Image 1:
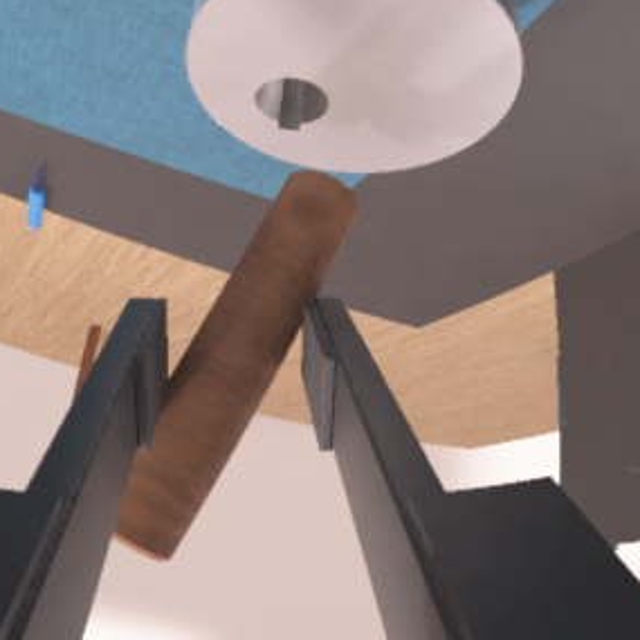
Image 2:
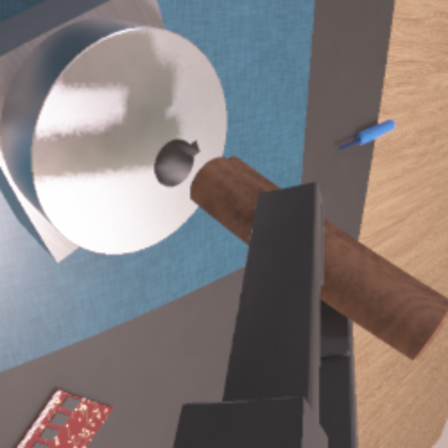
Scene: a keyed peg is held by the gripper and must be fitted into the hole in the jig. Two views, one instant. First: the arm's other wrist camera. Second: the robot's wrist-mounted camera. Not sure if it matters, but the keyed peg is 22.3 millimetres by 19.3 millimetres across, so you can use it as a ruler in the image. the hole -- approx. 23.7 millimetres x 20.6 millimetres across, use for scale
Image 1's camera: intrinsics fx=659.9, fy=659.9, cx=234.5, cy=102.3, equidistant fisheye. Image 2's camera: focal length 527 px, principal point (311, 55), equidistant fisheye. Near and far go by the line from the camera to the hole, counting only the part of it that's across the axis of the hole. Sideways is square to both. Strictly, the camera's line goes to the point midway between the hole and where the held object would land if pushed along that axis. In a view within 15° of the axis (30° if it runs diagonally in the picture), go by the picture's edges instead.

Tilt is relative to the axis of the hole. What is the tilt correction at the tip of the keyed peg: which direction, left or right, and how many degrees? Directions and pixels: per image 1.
Left, 20°
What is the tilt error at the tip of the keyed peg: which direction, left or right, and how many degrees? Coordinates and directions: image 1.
Right, 20°
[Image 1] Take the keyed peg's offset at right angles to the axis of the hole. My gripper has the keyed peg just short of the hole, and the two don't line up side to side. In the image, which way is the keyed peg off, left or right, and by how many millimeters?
Right, 10.6 mm
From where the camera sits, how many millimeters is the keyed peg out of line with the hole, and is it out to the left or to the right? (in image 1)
10.6 mm, to the right
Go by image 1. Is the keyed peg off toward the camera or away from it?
toward
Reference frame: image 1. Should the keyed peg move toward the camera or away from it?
away
